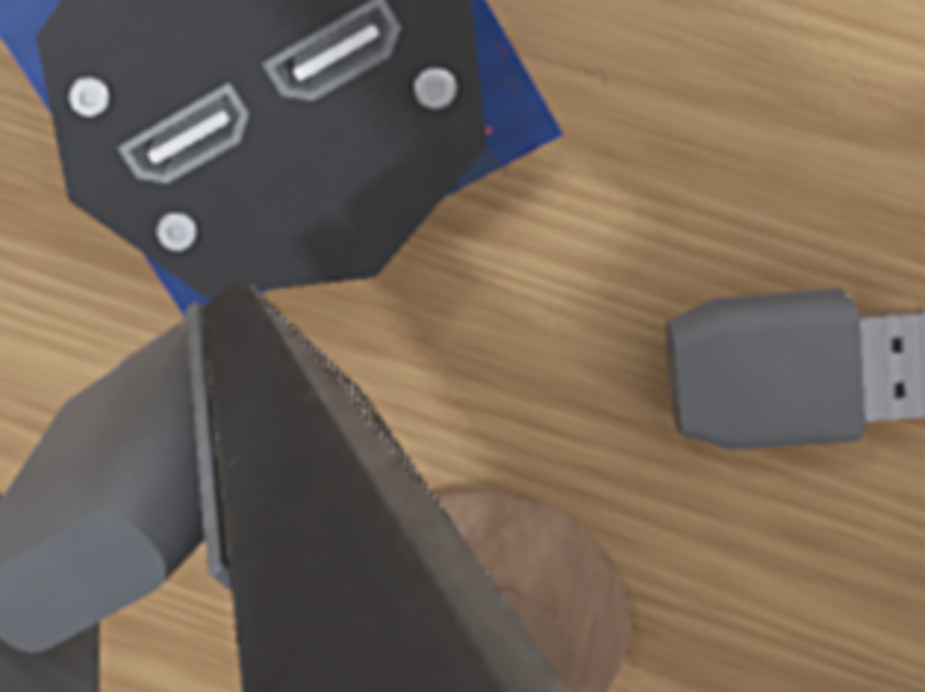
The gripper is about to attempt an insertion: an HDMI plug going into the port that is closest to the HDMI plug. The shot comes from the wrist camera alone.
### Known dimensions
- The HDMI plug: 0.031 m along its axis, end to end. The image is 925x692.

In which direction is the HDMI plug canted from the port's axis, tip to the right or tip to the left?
Right
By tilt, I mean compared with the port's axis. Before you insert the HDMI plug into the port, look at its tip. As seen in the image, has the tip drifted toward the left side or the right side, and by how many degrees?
The right side, 10 degrees
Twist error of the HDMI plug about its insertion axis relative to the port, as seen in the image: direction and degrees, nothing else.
counterclockwise 9°
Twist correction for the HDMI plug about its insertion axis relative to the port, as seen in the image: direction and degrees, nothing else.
clockwise 9°
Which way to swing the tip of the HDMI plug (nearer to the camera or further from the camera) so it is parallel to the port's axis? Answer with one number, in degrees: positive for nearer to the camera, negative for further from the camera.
-9
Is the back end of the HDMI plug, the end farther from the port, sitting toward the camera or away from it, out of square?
Away from it
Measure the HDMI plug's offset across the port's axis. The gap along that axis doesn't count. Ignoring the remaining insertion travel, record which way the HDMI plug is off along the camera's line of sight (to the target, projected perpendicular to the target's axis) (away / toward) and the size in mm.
Toward, 3 mm
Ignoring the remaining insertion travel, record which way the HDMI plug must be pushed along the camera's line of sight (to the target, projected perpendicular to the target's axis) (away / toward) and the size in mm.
Away, 3 mm
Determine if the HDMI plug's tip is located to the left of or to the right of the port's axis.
Right
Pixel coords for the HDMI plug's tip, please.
(197, 339)
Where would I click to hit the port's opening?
(187, 139)
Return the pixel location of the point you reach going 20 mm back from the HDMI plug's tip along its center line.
(121, 481)
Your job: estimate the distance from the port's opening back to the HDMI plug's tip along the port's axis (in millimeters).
63
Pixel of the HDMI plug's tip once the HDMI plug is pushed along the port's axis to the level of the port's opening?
(234, 128)
